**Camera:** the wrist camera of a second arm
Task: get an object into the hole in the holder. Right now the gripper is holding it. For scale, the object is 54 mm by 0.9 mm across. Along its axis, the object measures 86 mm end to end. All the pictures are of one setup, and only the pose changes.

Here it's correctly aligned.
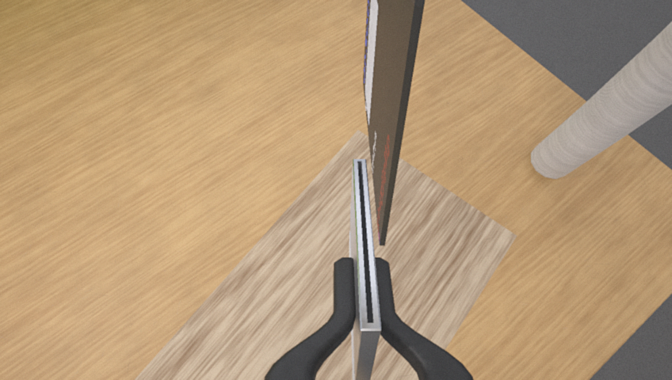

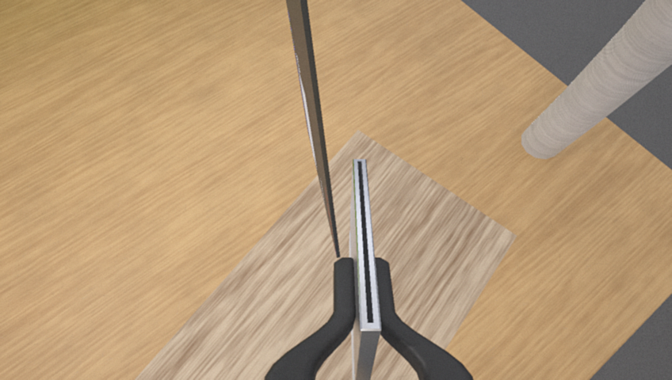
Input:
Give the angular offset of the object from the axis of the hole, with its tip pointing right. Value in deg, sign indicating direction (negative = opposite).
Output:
5
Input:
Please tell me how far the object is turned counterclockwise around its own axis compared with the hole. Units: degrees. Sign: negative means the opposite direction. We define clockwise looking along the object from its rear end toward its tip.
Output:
11
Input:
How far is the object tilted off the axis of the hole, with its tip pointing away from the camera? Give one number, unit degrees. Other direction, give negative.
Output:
-2
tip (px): [321, 183]
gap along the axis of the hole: 4.2 mm
